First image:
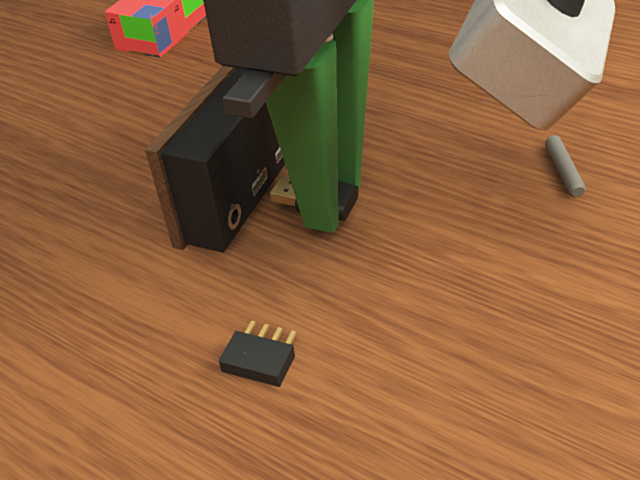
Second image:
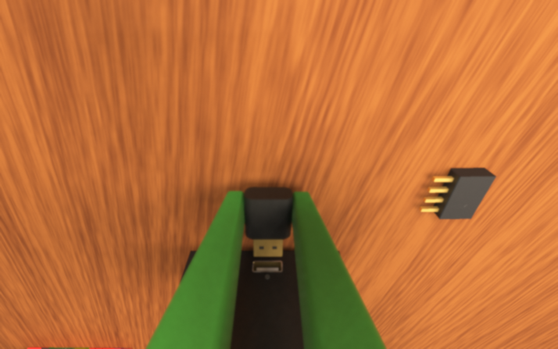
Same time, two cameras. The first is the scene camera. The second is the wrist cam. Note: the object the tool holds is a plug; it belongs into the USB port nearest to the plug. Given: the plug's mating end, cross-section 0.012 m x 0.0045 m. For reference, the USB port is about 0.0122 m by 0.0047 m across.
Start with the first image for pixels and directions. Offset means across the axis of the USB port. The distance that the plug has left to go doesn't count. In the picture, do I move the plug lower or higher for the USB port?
Move it higher in the picture.
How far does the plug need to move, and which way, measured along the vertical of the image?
1 mm toward the top
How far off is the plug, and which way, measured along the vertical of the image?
1 mm toward the bottom
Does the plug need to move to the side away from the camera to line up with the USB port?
No
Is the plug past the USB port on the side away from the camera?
Yes
